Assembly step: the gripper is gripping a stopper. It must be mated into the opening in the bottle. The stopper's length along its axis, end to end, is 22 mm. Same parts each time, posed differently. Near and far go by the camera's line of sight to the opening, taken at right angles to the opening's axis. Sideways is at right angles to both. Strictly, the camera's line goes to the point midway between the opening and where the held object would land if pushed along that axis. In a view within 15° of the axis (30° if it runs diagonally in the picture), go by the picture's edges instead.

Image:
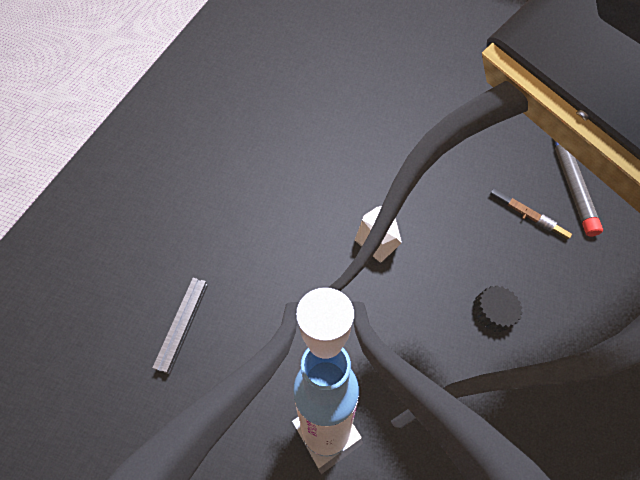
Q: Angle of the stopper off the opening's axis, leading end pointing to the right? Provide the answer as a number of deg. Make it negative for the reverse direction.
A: 0.0

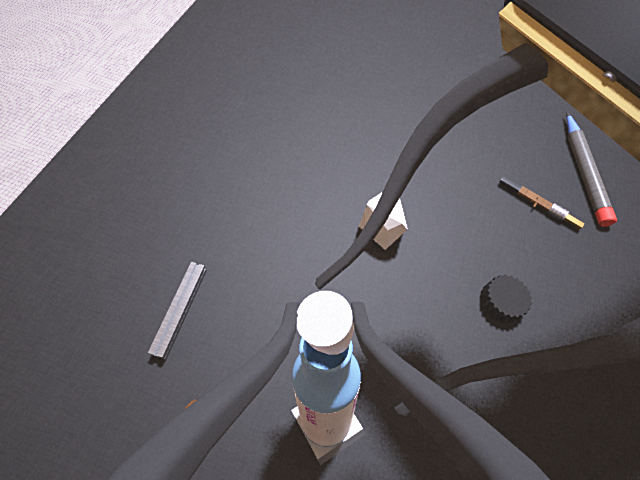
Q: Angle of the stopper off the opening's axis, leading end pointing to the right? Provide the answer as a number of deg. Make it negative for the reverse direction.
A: +8.6

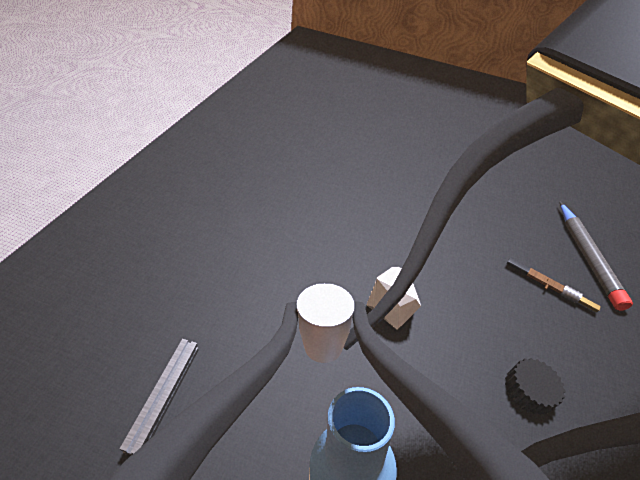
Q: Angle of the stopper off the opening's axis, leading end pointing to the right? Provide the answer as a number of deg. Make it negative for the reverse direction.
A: 0.0

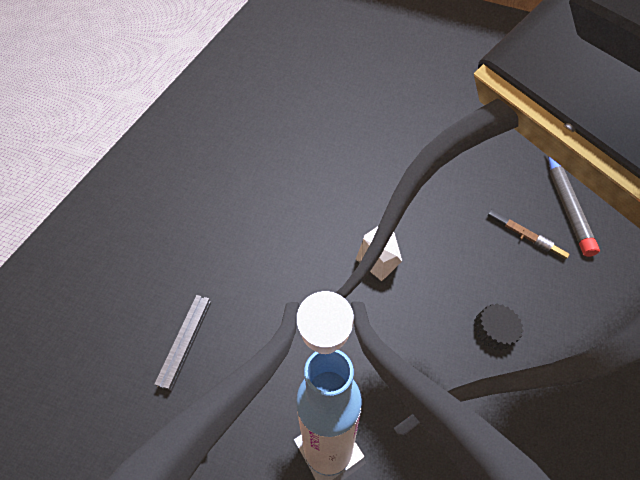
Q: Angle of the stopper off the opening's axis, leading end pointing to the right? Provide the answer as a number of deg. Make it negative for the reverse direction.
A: -0.7

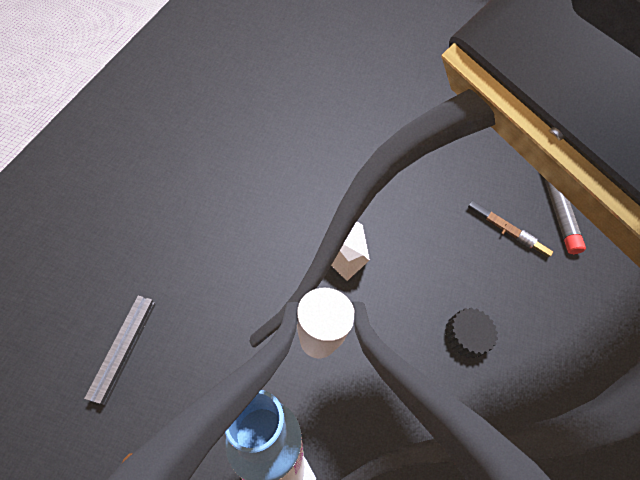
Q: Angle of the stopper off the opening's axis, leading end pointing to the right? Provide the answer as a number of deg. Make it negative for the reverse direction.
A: -5.9

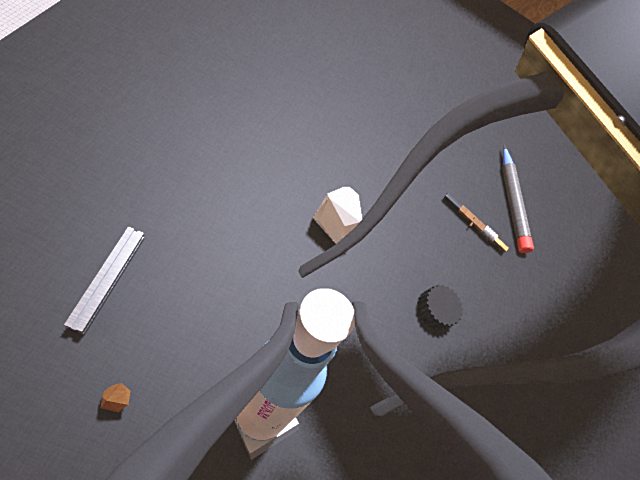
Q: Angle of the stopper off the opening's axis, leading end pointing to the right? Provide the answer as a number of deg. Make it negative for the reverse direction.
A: 0.0

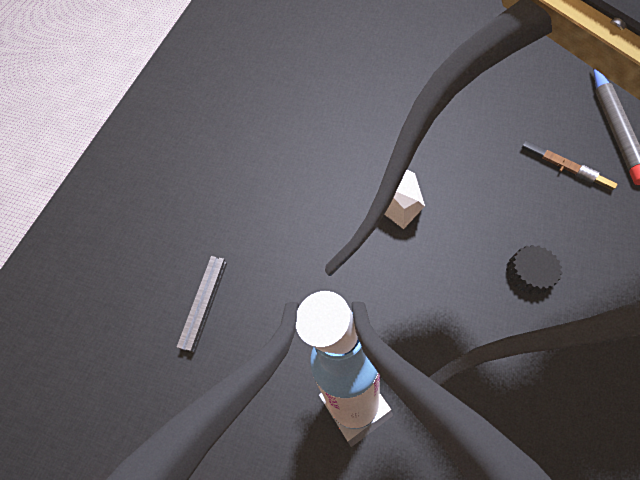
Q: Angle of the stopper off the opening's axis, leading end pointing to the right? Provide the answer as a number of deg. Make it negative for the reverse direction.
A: +11.3

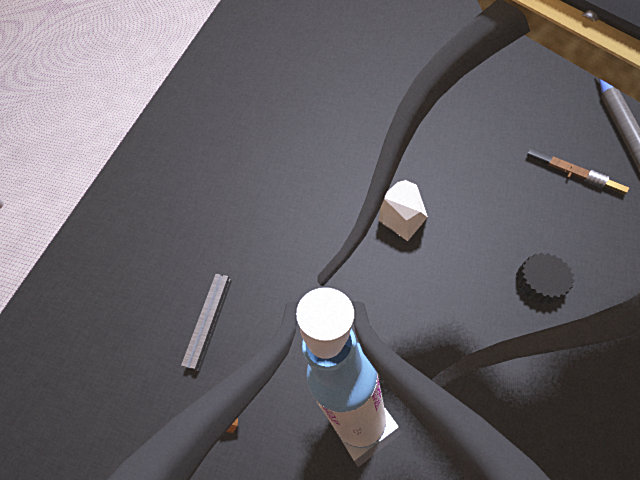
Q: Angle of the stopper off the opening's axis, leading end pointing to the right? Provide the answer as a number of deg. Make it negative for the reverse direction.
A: -8.9
